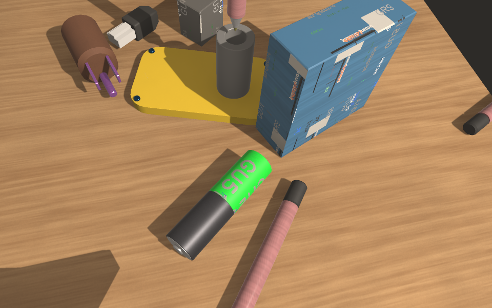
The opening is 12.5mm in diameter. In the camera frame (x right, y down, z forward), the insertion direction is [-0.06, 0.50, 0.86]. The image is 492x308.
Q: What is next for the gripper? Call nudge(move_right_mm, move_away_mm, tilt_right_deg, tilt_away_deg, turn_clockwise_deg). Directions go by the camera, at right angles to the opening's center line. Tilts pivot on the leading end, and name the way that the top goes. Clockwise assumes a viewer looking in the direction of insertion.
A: nudge(0.4, 0.1, 0, 0, 0)

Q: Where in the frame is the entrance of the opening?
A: (235, 36)

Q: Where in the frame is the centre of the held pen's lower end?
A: (235, 30)

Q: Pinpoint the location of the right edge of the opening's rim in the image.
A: (246, 36)

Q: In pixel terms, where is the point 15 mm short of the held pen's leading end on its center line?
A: (236, 6)

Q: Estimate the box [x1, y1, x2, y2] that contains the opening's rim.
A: [224, 28, 246, 44]

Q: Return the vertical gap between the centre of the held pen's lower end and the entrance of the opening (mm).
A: 3.9 mm

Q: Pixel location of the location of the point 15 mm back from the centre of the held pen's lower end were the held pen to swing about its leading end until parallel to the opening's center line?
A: (236, 7)

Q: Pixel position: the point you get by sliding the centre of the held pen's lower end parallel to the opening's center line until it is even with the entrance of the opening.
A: (235, 36)
